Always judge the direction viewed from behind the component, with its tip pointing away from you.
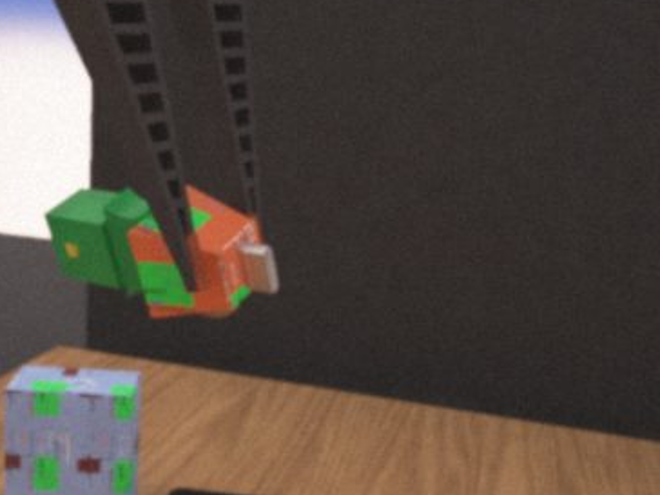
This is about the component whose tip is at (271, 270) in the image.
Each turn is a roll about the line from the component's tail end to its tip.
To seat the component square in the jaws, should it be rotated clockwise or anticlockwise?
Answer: Anticlockwise
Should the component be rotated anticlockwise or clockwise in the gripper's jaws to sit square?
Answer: Anticlockwise
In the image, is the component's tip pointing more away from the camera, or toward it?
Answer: Toward
